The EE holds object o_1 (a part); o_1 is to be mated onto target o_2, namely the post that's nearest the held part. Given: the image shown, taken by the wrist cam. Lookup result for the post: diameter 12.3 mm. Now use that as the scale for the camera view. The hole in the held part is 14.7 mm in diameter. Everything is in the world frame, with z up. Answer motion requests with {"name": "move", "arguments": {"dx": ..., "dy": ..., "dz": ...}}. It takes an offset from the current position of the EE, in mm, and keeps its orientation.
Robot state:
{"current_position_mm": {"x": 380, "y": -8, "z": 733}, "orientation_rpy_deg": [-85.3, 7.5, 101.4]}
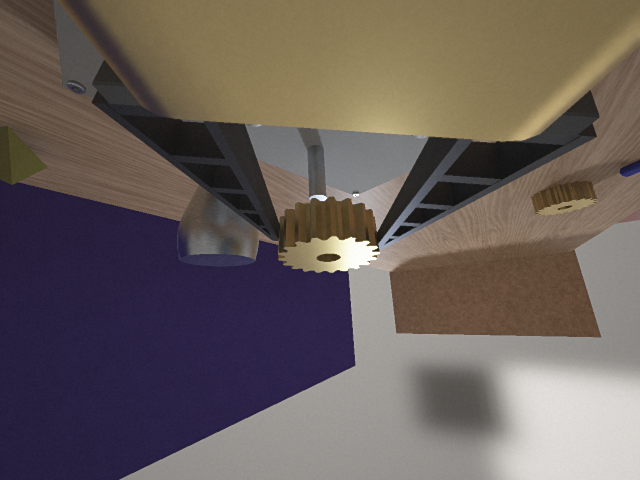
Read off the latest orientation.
[-85.3, 7.5, 101.4]
